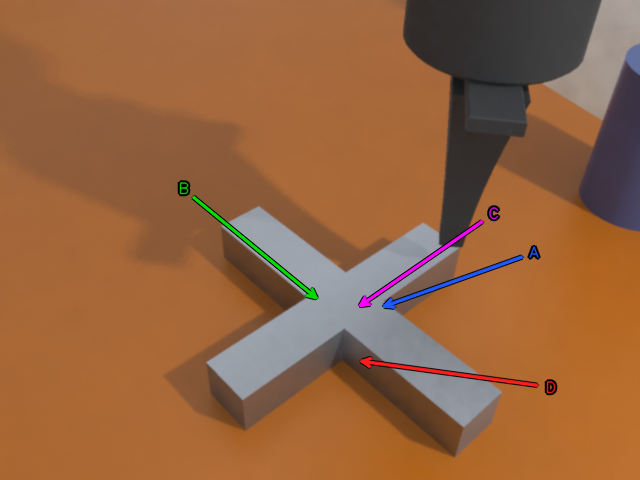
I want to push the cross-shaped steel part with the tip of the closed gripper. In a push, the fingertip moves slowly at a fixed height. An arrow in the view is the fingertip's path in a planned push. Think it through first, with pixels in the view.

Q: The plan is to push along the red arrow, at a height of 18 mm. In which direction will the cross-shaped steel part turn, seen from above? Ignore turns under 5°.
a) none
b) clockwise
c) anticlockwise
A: Center of mass: (344, 315)
Path: (536, 385) to (362, 361)
Looking along the push, its line passes 31 mm left of the center of mass.
Pushing on the left turns it clockwise.
Answer: b
